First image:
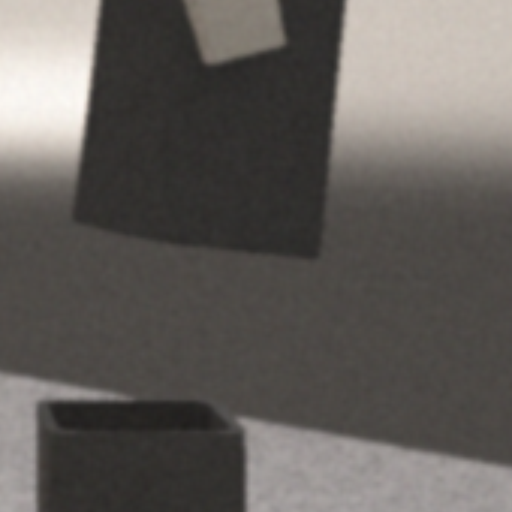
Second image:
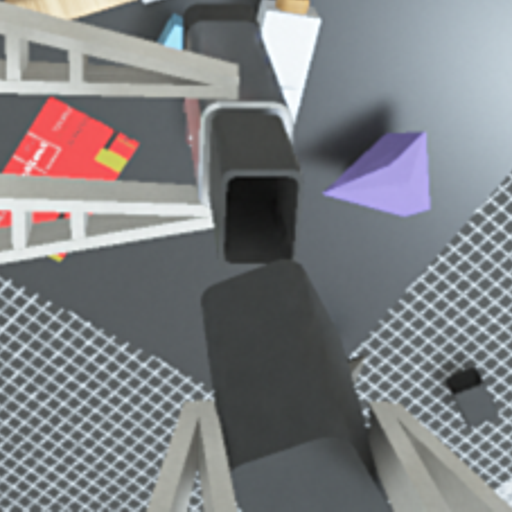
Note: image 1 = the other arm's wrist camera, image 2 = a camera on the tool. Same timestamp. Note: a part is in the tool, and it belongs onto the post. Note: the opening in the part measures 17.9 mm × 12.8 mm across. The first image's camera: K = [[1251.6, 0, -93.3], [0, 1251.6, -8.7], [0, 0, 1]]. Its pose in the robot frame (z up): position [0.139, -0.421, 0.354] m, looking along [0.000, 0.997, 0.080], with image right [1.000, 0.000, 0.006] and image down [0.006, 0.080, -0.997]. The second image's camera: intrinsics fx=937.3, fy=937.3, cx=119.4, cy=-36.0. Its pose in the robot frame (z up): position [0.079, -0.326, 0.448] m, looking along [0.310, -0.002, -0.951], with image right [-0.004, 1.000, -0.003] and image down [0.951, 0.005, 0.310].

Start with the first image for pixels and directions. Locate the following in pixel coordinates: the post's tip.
[136, 415]
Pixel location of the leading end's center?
[194, 240]
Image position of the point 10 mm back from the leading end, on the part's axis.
[206, 132]
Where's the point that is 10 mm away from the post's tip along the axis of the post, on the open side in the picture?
[134, 303]
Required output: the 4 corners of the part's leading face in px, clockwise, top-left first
[58, 219], [224, 239], [335, 262], [156, 242]
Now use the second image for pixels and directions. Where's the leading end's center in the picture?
[271, 319]
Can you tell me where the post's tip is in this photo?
[260, 220]
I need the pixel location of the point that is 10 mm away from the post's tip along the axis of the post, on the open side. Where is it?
[270, 260]
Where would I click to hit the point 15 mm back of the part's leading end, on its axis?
[292, 414]
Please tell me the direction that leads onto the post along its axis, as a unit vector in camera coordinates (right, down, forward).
[0.00, -0.30, 0.95]
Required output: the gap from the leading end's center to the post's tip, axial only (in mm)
16
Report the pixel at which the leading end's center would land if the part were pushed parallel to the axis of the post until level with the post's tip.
[256, 251]
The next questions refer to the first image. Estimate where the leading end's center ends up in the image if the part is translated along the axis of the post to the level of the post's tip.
[197, 416]
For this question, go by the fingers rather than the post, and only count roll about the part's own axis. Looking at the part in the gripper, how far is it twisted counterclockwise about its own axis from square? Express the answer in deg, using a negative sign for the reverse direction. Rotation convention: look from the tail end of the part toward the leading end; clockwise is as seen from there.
26
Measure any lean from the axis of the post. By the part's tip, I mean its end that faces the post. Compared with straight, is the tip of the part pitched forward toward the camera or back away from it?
The tip is pitched forward toward the camera.
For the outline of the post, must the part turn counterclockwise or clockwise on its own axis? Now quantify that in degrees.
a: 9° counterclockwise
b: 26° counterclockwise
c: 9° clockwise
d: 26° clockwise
d
